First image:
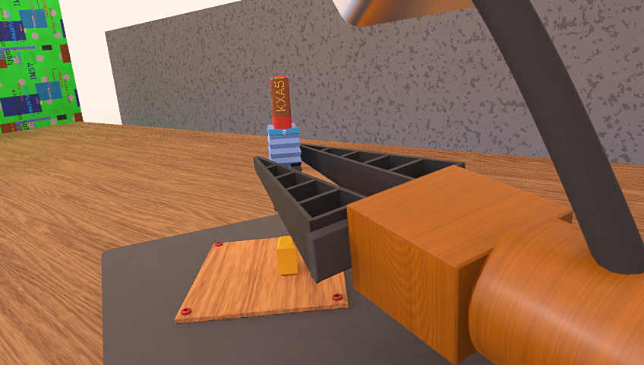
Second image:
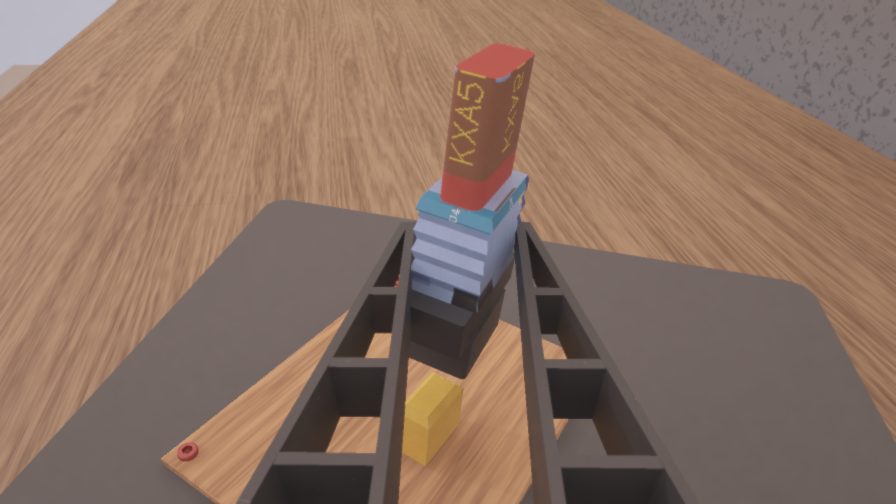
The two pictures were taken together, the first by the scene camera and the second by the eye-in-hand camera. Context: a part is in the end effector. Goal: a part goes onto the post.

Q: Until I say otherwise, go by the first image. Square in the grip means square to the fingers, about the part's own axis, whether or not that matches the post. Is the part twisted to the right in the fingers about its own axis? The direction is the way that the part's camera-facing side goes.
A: No

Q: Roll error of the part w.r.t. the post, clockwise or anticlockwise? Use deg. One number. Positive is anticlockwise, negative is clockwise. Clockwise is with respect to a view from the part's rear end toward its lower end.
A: +8

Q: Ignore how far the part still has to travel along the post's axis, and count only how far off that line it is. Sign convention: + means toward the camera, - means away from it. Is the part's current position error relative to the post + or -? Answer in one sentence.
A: The error is -.

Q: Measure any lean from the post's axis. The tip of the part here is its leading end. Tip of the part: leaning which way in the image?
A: Left

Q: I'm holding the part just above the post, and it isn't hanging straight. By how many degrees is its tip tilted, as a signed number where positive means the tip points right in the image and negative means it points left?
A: -2°
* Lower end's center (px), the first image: (288, 204)
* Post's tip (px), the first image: (286, 240)
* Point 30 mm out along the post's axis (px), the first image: (280, 194)
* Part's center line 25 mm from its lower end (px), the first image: (285, 165)
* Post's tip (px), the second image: (431, 394)
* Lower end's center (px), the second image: (452, 338)
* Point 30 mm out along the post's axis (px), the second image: (437, 318)
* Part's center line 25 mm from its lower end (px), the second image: (464, 267)
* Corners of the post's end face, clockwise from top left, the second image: (434, 373), (455, 384), (427, 417), (405, 405)
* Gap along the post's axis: 22.1 mm
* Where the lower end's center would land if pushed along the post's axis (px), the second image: (446, 393)
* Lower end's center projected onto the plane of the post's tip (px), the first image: (291, 237)

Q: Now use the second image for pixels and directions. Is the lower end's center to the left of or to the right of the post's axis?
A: Right

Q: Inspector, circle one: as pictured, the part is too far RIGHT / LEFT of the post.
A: Right
